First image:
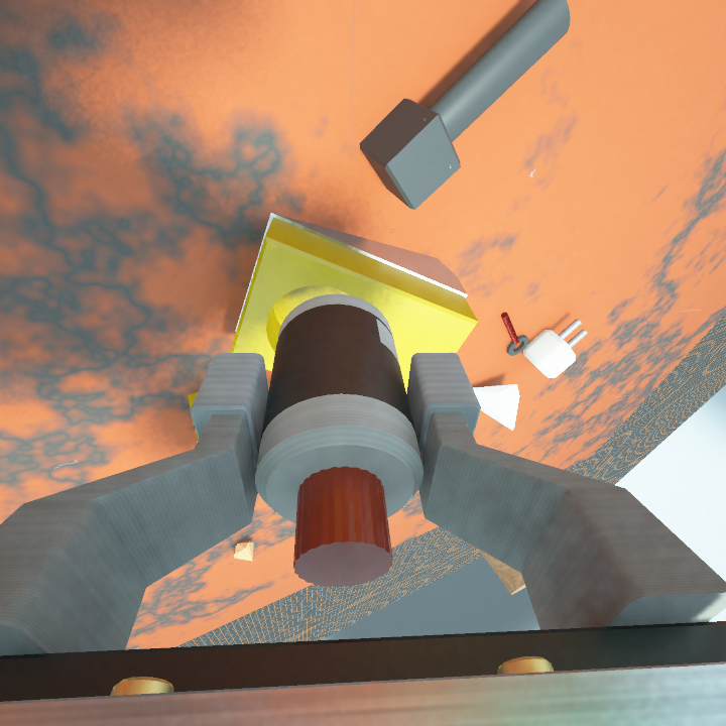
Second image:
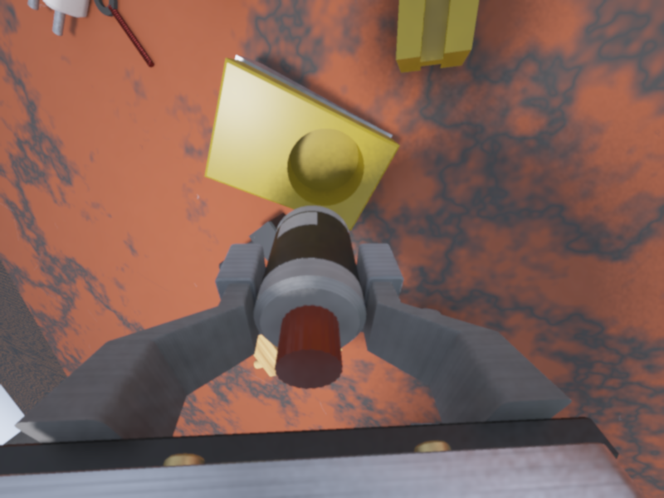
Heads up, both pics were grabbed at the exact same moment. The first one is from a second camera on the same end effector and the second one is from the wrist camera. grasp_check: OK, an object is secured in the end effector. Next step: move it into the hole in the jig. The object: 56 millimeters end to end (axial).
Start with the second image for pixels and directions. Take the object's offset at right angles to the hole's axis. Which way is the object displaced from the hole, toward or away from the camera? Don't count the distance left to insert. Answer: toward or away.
away
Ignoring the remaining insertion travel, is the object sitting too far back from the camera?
Yes.
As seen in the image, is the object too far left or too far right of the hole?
Too far left
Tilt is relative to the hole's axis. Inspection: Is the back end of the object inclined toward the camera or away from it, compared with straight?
The back end is inclined 3° toward the camera.
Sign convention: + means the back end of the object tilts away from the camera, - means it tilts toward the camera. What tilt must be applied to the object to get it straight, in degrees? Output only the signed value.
+3
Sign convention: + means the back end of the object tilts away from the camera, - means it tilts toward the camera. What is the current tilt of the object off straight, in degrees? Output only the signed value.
-3
